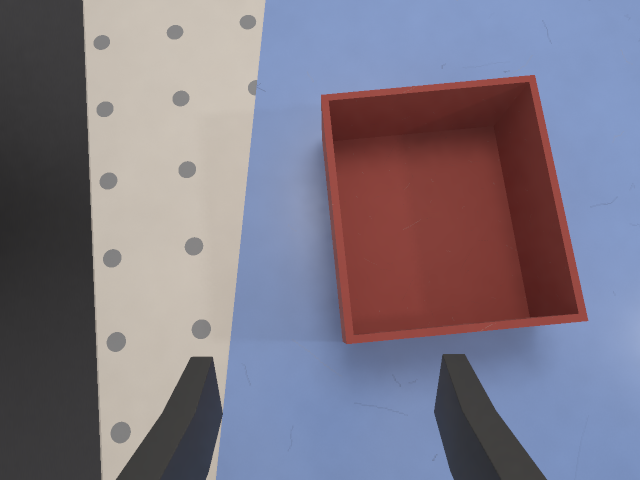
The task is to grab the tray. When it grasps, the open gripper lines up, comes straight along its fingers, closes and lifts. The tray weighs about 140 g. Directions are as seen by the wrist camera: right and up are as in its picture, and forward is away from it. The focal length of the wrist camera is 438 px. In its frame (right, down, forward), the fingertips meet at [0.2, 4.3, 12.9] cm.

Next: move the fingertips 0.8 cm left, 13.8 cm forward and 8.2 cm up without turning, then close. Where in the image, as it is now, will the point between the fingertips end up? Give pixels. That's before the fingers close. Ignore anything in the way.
[310, 175]

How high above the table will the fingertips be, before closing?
2.7 cm

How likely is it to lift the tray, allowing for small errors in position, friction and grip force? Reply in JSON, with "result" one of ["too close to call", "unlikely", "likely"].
{"result": "likely"}
